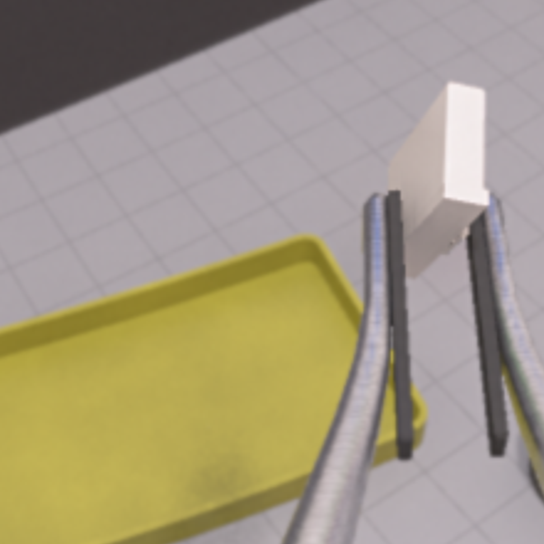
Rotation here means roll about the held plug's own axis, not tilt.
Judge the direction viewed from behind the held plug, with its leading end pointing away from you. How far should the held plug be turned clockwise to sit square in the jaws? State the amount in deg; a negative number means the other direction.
-17
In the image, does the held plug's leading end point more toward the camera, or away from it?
Away
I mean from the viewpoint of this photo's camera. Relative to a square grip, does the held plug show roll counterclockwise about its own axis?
No
